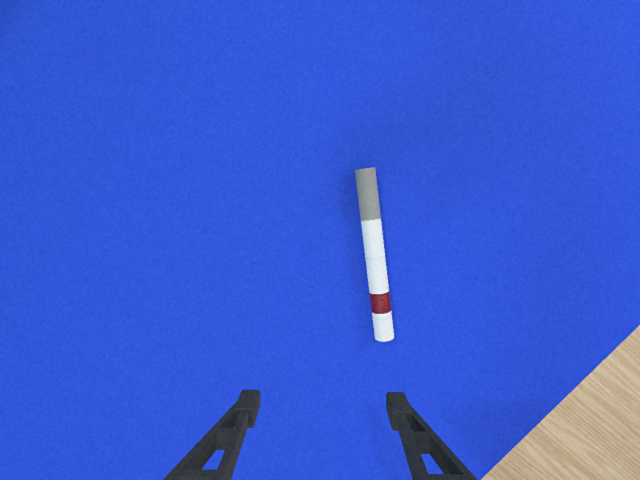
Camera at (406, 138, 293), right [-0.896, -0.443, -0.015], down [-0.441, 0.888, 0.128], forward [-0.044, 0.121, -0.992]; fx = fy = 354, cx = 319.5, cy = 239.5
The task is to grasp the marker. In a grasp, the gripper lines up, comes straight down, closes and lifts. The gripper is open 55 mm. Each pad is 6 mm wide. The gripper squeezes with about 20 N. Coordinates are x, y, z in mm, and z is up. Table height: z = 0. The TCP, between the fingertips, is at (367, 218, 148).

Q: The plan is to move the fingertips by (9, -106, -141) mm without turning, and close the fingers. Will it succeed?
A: Yes.

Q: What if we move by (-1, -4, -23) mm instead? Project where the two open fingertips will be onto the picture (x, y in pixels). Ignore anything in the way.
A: (274, 366) and (383, 368)

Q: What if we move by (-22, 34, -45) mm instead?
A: (283, 419) and (378, 421)

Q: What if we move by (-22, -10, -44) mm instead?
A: (316, 356) and (415, 357)

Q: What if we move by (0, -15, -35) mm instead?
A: (284, 336) and (387, 338)

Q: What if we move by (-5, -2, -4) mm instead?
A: (273, 395) and (395, 397)

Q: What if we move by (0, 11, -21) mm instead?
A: (259, 392) and (368, 393)

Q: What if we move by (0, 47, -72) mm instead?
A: (250, 395) and (333, 396)

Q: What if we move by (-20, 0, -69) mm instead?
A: (308, 349) and (395, 351)
